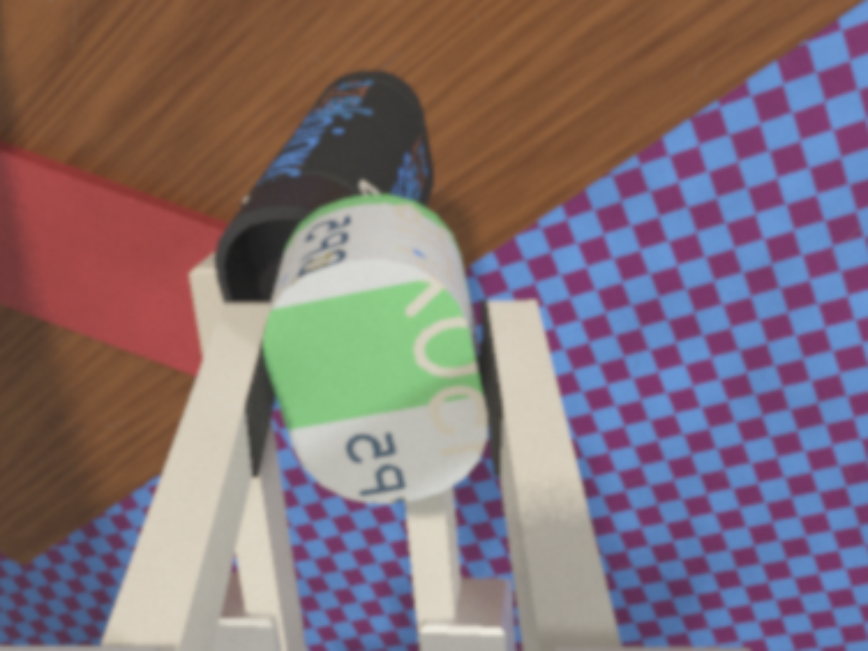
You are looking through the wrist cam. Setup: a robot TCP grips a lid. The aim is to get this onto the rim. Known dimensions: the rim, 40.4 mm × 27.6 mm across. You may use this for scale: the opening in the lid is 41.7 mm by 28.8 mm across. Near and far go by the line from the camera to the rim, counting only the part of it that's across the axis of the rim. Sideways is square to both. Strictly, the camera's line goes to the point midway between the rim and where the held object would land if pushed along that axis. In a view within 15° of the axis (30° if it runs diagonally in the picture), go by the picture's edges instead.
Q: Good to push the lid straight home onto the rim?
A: No. Swing the lid's back end 6.8 deg left and 3.3 deg to the far side, pivoting on its leading end. Roll it 2.2 deg clockwise, as seen from its back end. Move the lid 14.7 mm left and 8.2 mm to the far side. Then slide it straight on.

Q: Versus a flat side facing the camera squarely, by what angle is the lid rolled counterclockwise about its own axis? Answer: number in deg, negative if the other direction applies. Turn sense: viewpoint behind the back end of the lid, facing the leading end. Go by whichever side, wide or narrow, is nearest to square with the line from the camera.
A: +15.8

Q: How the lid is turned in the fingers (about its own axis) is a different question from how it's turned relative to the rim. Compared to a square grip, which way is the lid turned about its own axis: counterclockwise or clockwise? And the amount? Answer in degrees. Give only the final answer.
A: Counterclockwise, 11.7 deg

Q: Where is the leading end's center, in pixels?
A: [381, 311]

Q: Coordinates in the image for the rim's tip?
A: [296, 307]

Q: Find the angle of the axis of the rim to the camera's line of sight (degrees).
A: 31.0 deg

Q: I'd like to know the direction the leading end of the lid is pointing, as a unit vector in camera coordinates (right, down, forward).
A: [0.03, -0.47, 0.88]

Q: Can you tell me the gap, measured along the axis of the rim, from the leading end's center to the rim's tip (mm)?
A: 3.1 mm

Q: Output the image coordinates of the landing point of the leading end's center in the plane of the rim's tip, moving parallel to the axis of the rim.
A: [384, 303]
